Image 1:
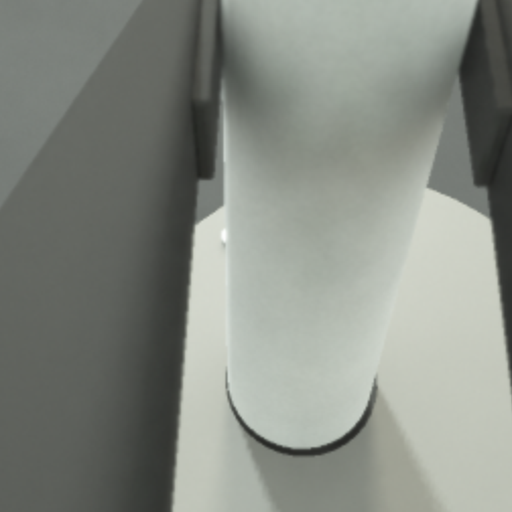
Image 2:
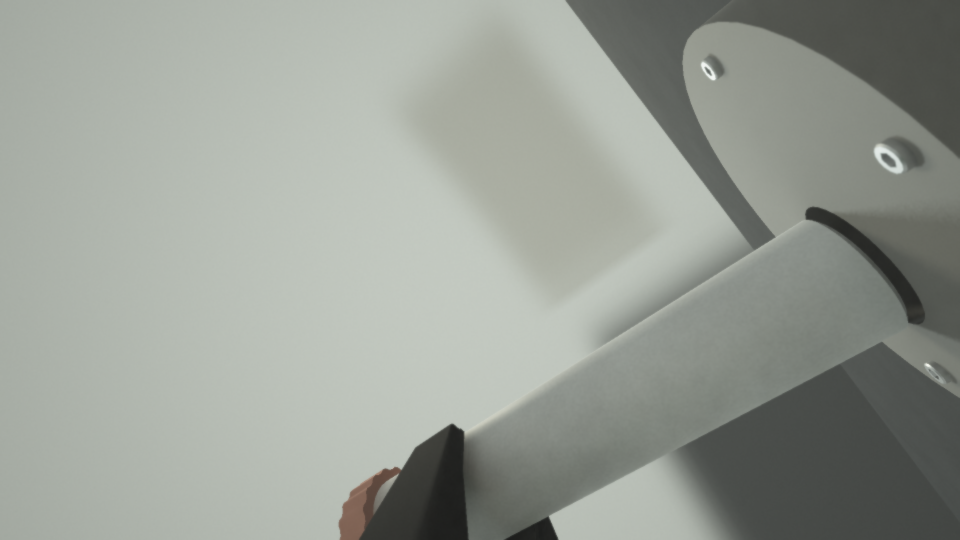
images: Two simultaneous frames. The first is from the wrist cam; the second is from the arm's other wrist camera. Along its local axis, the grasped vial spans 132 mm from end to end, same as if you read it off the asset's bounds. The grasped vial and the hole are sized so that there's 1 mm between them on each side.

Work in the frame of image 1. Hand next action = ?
It's lined up and straight, so guide it straight in.
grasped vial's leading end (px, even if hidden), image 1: (299, 377)
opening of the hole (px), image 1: (301, 379)
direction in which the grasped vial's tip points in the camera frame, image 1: [-0.01, 0.66, 0.75]
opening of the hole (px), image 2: (859, 263)
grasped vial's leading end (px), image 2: (853, 270)
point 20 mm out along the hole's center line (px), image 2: (765, 319)
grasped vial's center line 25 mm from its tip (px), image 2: (738, 337)
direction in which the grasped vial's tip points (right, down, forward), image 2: [0.77, -0.57, -0.28]
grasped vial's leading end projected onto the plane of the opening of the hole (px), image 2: (861, 266)
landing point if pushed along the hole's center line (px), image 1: (298, 381)
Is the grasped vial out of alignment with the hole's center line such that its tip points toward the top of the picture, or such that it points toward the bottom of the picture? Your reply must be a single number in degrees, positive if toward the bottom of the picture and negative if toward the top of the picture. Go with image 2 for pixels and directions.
0.5
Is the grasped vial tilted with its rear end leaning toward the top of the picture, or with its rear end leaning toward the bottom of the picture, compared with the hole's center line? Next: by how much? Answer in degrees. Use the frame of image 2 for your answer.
0.5° up
